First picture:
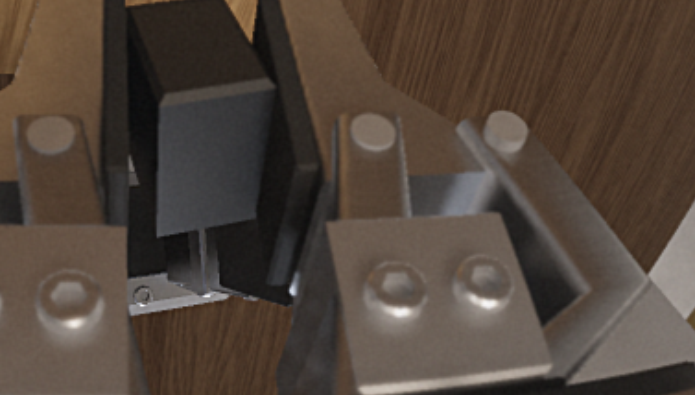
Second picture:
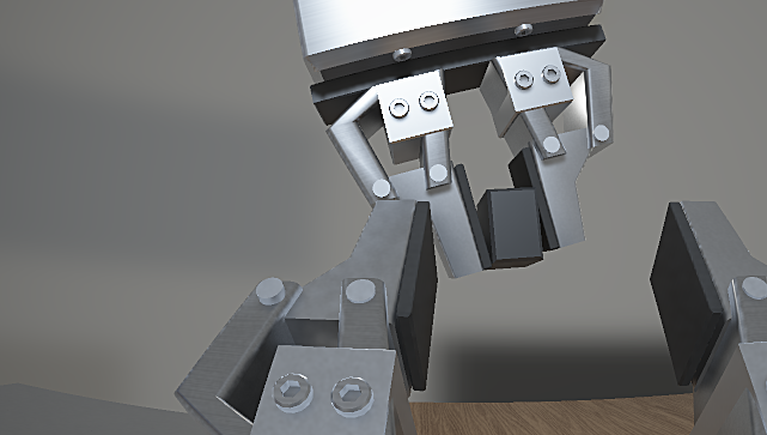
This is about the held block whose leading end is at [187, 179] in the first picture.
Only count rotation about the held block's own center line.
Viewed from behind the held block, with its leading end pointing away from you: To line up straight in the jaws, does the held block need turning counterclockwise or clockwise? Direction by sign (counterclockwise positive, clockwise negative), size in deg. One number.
-12
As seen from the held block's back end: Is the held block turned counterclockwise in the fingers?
Yes
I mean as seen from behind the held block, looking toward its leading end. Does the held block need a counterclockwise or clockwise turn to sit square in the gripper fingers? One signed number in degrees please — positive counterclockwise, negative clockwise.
-12
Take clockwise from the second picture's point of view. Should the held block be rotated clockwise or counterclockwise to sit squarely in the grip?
Counterclockwise
